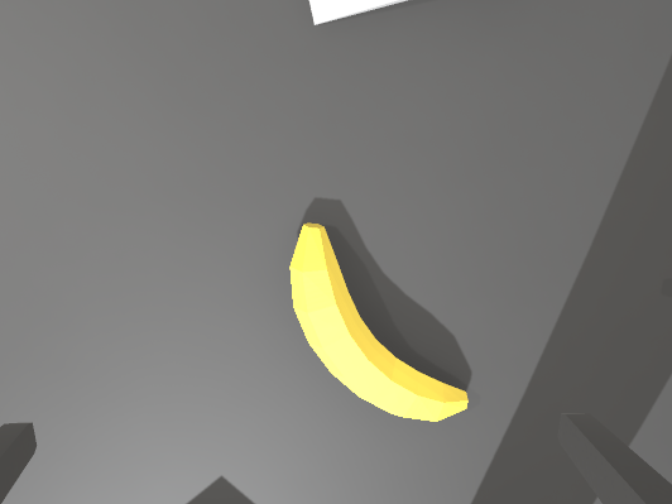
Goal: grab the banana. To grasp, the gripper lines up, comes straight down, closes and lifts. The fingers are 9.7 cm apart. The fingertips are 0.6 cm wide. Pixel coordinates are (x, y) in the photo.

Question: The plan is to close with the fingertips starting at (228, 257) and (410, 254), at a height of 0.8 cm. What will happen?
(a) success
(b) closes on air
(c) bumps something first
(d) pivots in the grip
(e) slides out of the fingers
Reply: a
